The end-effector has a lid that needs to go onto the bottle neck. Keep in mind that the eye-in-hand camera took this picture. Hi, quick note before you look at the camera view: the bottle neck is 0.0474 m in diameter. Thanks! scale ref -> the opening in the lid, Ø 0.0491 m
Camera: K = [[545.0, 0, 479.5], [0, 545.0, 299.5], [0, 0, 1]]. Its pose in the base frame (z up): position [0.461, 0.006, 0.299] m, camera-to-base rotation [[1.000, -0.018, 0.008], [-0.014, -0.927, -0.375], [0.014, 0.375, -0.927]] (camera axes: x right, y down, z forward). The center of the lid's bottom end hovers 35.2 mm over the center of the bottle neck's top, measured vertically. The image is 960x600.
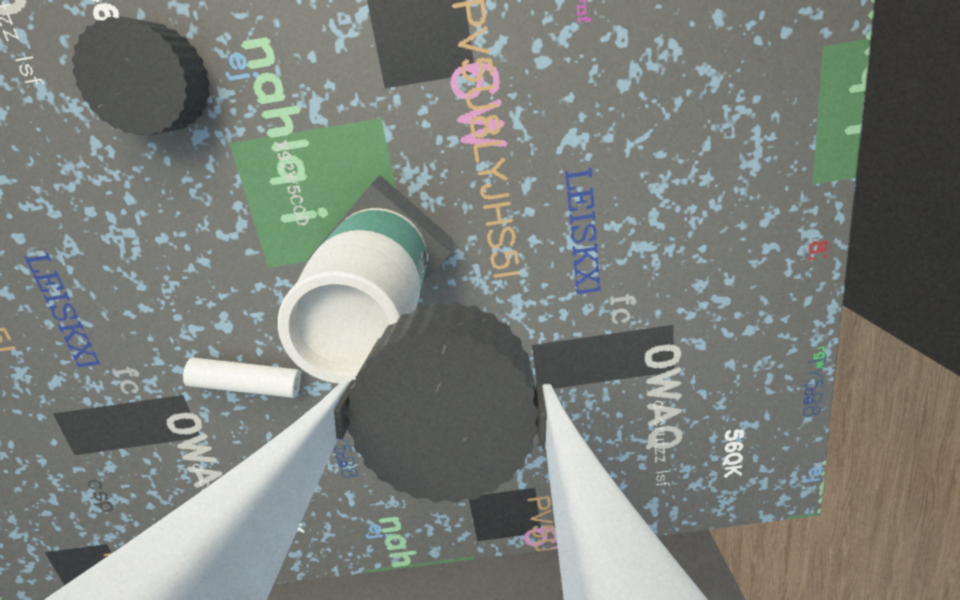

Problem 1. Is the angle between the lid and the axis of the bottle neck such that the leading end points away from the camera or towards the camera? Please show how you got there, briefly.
Leading end at x=450, y=381
20 mm back along its center line: x=443, y=411
If it were straight, that would be at x=447, y=416
The difference has a component of 3.7 px towards the camera
At about 2.96 px/mm, that's 3.7 / 2.96 = 1.2 mm
Its tail end leans asin(1.2 / 20) = 3° that way, so its leading end points away from the camera
Answer: Away

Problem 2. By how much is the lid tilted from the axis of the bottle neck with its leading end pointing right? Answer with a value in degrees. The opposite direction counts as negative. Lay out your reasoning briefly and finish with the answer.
Leading end at x=450, y=381
20 mm back along its center line: x=443, y=411
If it were straight, that would be at x=447, y=416
The difference has a component of 5.0 px left
At about 3.42 px/mm, that's 5.0 / 3.42 = 1.5 mm
Its tail end leans asin(1.5 / 20) = 4° that way, so its leading end points right
Answer: 4

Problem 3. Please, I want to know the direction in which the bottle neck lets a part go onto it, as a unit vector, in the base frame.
[0.00, 0.00, -1.00]

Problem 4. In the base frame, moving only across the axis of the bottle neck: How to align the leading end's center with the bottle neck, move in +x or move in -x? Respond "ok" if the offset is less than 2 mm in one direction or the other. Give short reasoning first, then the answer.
Move right ≈ -41.7 mm, along [0.95, -0.32, 0.00]
Move away from the camera ≈ 12.1 mm, along [-0.32, -0.95, 0.00]
x: -41.7 × 0.95 + 12.1 × -0.32 = -43.5 mm
Answer: -x

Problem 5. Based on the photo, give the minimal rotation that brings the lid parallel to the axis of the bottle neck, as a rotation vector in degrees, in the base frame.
[5, 3, 0]

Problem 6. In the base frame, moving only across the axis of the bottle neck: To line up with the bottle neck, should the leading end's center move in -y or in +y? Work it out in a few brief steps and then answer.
Move right ≈ -41.7 mm, along [0.95, -0.32, 0.00]
Move away from the camera ≈ 12.1 mm, along [-0.32, -0.95, 0.00]
y: -41.7 × -0.32 + 12.1 × -0.95 = 1.8 mm
Answer: +y
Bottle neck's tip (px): x=339, y=331
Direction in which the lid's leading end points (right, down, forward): [0.04, -0.30, 0.95]
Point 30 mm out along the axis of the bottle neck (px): x=319, y=370
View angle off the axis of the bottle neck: 29°
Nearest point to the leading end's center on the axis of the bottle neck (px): x=315, y=378
